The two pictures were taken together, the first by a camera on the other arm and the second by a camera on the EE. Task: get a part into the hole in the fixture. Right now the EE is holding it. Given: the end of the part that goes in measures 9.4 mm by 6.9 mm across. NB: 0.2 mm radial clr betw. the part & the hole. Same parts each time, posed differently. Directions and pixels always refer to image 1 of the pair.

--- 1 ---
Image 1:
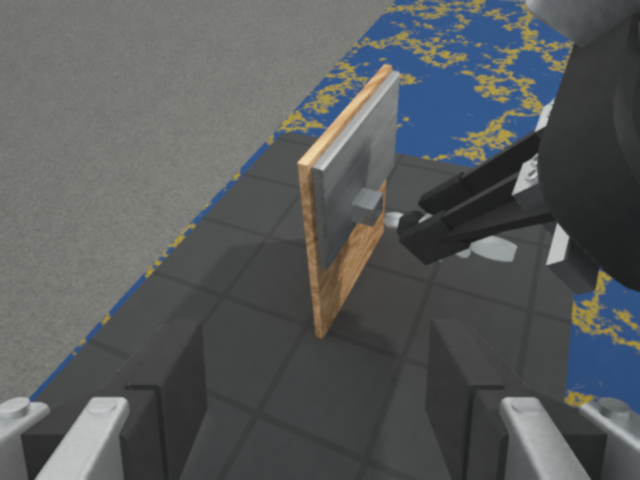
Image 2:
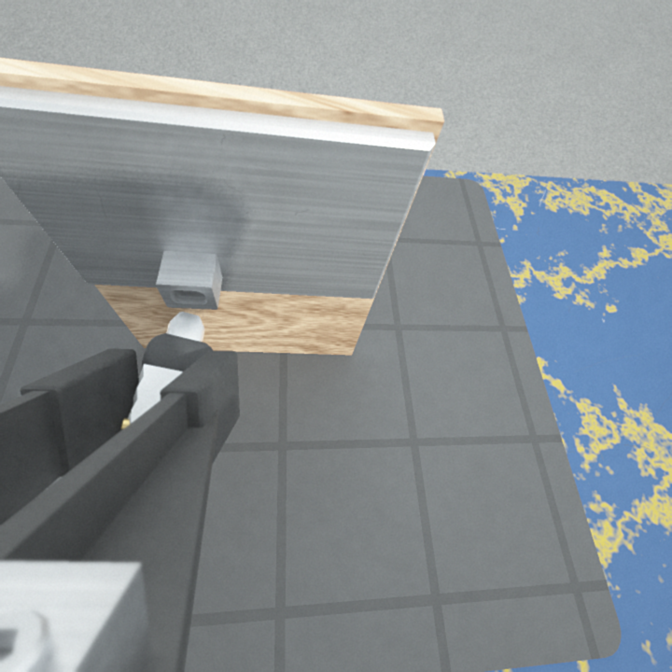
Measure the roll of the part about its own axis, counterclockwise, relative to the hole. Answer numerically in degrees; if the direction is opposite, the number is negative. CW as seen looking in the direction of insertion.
-24.0
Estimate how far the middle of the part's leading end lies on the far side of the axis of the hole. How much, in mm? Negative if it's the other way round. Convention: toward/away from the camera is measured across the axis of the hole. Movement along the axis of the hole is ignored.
2.6
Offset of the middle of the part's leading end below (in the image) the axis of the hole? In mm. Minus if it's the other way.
2.8
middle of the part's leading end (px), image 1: (385, 217)
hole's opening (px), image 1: (378, 210)

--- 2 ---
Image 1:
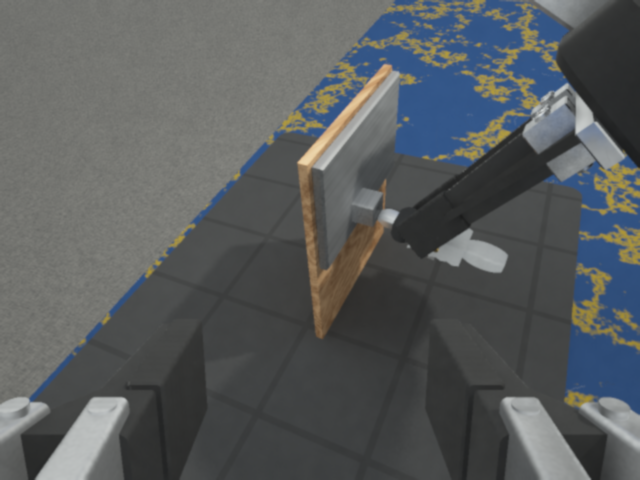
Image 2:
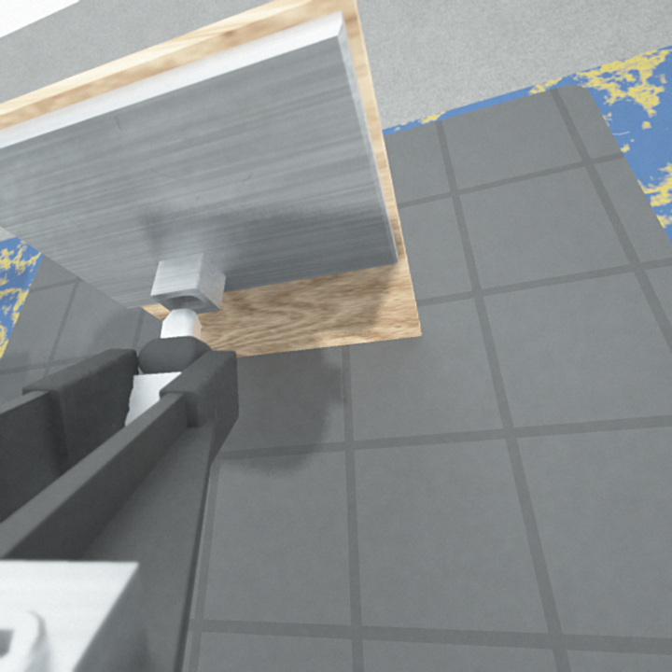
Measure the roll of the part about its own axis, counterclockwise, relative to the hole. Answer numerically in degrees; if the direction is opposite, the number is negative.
-2.0
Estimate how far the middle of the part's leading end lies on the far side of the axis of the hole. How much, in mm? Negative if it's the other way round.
-0.1
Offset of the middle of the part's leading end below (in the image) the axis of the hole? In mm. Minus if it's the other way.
2.1
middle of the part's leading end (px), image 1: (380, 214)
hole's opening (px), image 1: (378, 210)

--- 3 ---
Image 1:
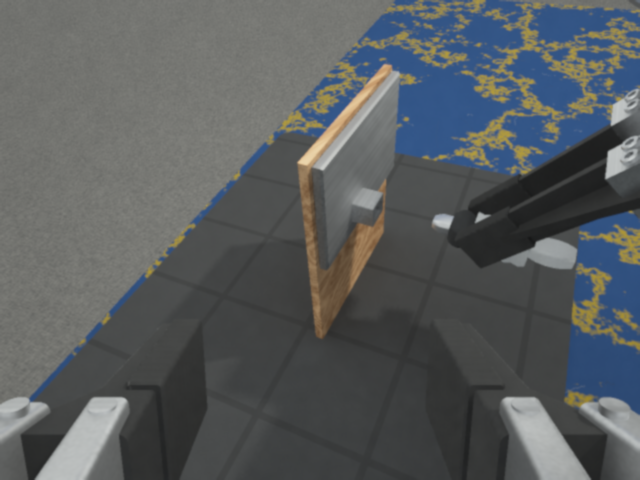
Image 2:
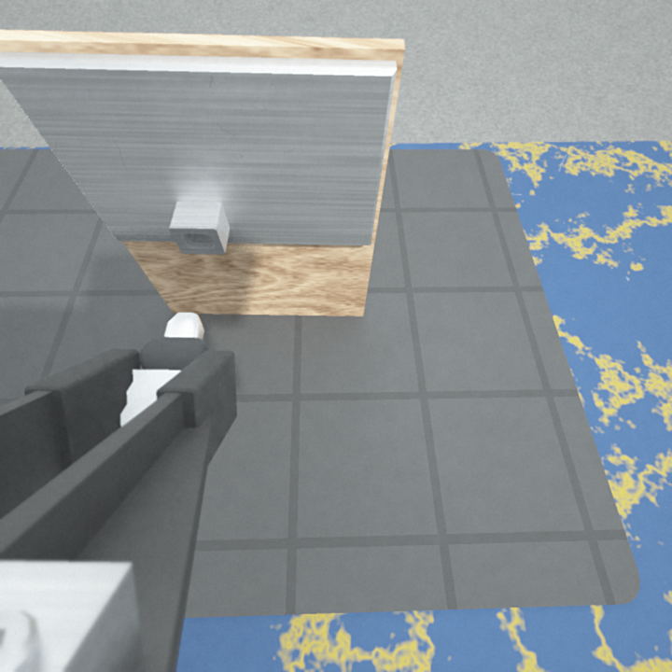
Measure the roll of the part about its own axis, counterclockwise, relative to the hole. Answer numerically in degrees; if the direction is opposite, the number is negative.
0.0
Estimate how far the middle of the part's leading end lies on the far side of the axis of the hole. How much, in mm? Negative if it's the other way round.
1.5
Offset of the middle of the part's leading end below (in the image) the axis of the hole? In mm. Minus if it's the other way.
-1.6
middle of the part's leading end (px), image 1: (433, 221)
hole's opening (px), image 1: (378, 210)

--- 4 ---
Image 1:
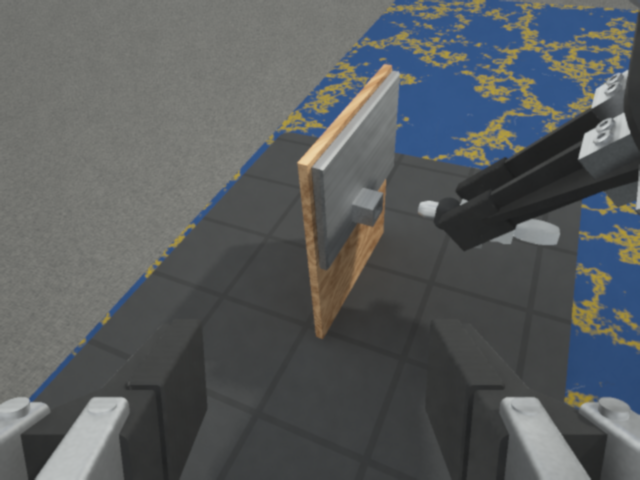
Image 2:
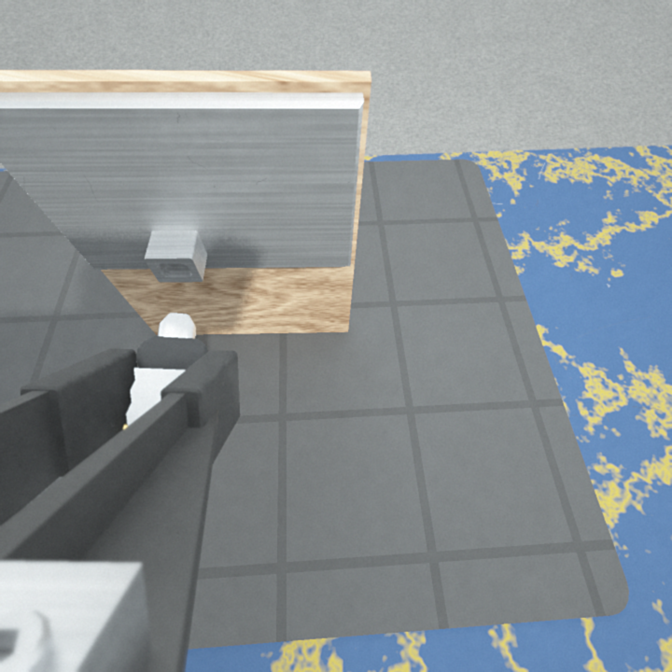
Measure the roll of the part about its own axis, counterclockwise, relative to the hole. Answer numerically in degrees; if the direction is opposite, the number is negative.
-17.8
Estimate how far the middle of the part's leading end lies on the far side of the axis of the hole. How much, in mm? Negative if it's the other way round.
2.2
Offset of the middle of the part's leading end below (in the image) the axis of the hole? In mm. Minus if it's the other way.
-6.2
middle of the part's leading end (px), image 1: (419, 207)
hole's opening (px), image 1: (378, 210)
